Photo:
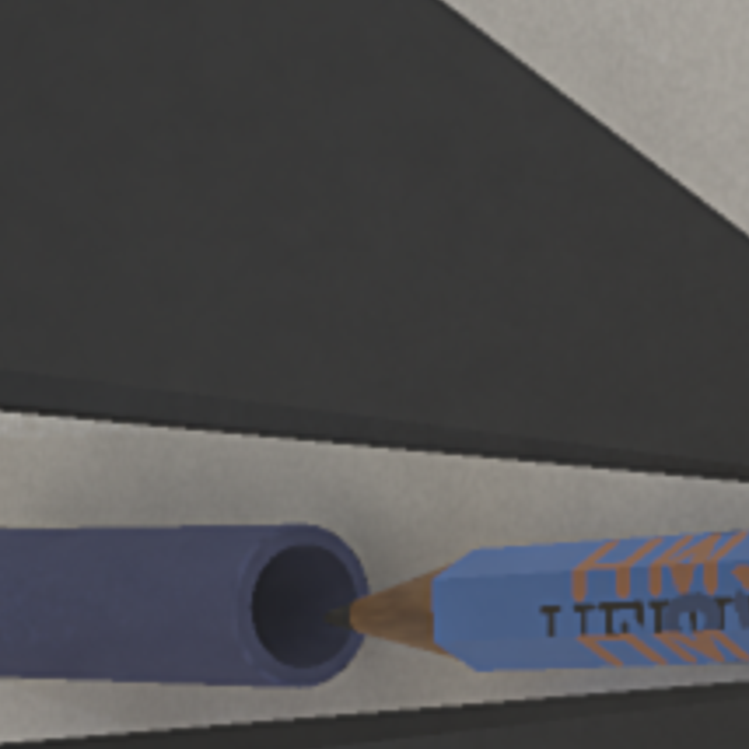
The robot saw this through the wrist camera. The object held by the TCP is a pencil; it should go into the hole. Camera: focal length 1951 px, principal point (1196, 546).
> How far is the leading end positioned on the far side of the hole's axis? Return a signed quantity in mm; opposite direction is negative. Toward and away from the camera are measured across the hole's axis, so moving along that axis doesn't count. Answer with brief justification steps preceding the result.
Leading end at (328, 617), hole at (305, 606)
Gap along the axis ≈ 2.4 mm
Pushed straight in, it lands at (310, 617)
Its miss has a component of 5.1 px away from the camera
Scale that way ≈ 9.28 px/mm
Offset = 5.1 / 9.28 = 0.5 mm
So: 0.5
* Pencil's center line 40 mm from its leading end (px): (668, 600)
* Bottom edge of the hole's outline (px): (303, 668)
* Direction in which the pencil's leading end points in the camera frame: [-0.90, 0.05, 0.44]
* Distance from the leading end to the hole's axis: 1.2 mm
